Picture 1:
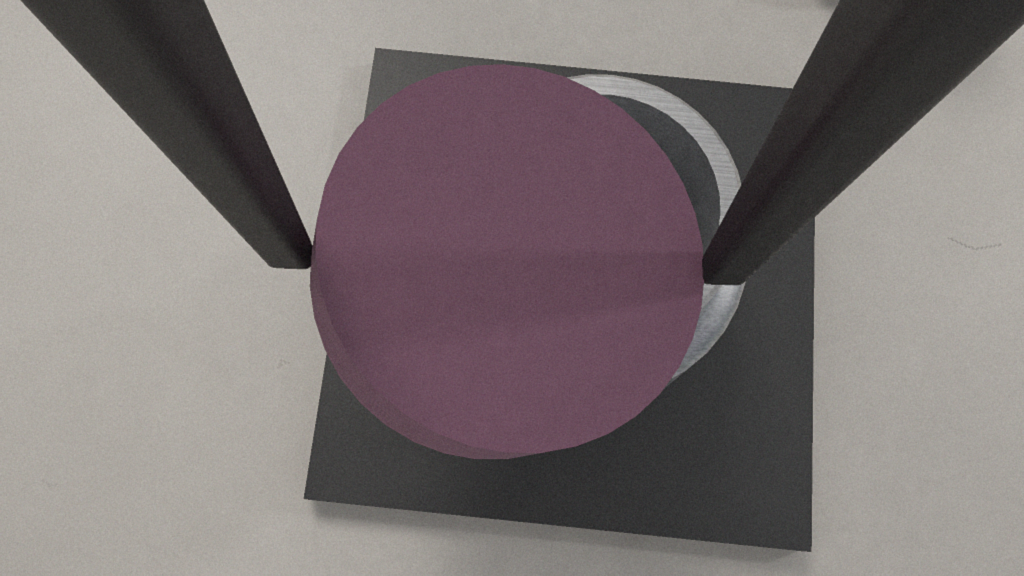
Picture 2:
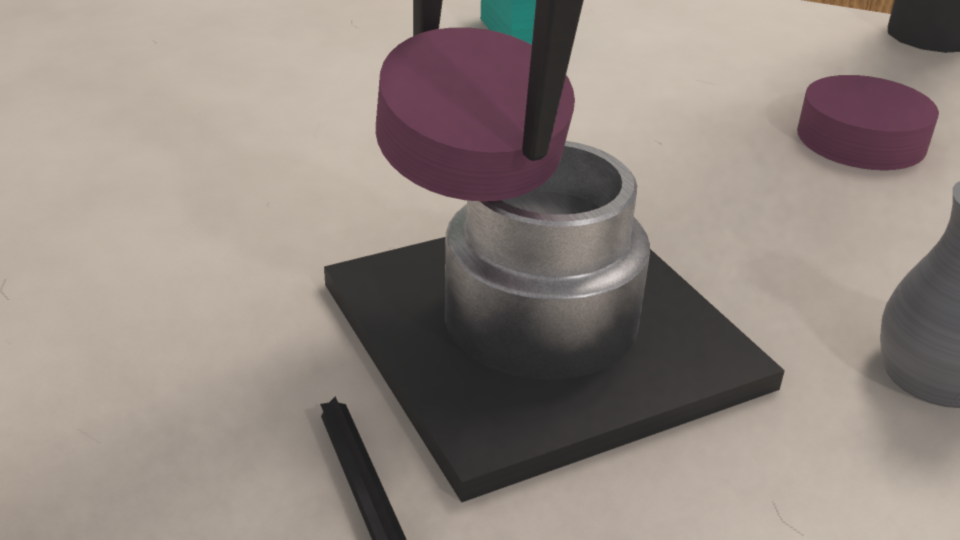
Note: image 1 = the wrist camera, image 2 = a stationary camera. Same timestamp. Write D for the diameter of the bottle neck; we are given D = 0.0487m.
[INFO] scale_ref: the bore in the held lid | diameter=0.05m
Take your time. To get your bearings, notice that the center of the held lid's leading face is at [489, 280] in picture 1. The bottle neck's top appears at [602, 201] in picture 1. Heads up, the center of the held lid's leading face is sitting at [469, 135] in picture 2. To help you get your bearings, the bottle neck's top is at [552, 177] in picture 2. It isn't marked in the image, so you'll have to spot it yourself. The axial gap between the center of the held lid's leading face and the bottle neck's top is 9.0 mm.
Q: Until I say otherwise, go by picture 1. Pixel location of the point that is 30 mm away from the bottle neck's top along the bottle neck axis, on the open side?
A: [627, 121]
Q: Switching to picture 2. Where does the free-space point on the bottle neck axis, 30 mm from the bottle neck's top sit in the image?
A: [560, 80]
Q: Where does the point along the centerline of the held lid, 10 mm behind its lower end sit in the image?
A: [474, 108]
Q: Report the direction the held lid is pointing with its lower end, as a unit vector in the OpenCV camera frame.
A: [-0.14, 0.66, 0.74]
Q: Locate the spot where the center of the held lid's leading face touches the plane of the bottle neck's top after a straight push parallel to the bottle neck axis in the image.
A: [468, 163]
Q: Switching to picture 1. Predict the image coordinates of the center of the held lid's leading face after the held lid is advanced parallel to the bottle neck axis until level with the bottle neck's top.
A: [490, 295]
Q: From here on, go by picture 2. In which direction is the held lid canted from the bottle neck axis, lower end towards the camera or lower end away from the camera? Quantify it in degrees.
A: 12° away
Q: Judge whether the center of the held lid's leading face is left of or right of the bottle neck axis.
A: Left
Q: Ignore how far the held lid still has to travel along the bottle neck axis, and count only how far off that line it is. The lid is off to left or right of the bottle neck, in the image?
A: Left
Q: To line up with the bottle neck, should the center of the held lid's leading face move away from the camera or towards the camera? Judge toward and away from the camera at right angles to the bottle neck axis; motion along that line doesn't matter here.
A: Towards
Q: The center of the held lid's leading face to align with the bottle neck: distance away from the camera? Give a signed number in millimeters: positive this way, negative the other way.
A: -5.9
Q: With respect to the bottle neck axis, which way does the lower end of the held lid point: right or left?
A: Left
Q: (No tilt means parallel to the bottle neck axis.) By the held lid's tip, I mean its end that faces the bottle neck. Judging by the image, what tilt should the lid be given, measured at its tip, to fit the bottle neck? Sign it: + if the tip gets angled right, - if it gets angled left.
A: 7°
